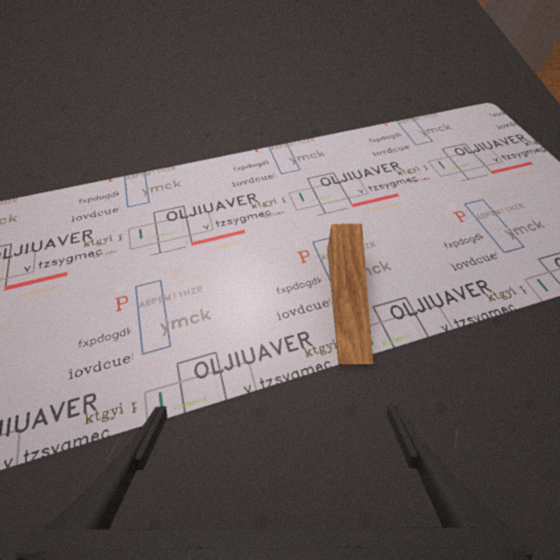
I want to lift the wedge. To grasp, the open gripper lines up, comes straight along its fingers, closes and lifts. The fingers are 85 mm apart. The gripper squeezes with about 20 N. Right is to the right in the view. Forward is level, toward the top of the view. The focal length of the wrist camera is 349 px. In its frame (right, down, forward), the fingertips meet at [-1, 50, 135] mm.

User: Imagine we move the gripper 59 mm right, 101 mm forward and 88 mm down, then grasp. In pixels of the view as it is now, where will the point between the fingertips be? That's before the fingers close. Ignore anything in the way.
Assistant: [356, 296]

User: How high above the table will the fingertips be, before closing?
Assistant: 8 mm

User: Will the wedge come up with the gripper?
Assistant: Yes

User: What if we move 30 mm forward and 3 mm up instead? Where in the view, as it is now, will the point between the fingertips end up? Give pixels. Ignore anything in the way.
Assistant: [277, 335]

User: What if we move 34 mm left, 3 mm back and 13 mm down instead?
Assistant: [194, 424]

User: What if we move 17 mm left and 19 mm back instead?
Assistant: [230, 464]

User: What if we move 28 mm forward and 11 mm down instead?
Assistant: [277, 350]

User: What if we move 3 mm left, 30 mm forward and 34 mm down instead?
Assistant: [272, 363]

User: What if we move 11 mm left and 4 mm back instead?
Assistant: [248, 422]

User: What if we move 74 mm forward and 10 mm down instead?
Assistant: [277, 267]

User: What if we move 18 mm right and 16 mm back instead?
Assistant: [325, 455]
